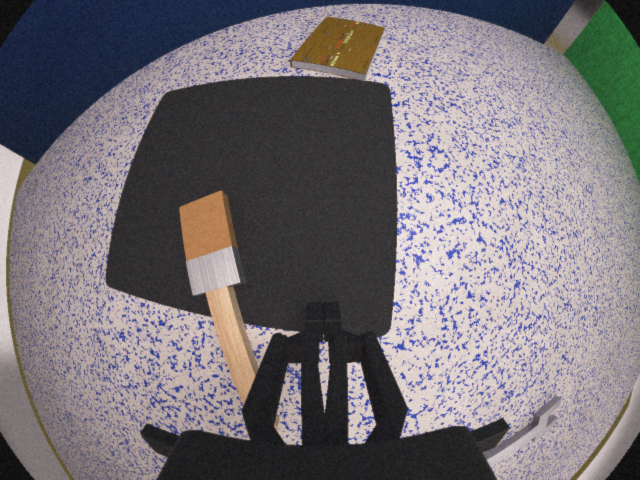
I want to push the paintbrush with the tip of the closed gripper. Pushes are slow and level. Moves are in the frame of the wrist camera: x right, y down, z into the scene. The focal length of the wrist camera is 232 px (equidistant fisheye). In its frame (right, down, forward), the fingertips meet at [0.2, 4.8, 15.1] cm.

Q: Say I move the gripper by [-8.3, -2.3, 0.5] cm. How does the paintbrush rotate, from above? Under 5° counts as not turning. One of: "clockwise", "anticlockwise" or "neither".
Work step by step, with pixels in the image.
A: The push goes from [323, 312] to [210, 275].
In the image, it goes mostly left.
The center of mass is at [221, 297].
The push's line passes above the center of mass.
Pushing left, above the center of mass, turns it counterclockwise.
Answer: anticlockwise

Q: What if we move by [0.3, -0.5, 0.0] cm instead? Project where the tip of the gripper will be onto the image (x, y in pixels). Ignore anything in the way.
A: [328, 305]

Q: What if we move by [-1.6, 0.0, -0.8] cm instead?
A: [298, 315]

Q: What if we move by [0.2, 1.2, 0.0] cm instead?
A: [326, 328]

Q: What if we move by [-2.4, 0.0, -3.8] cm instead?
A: [277, 332]

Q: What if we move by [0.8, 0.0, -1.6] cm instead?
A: [336, 319]
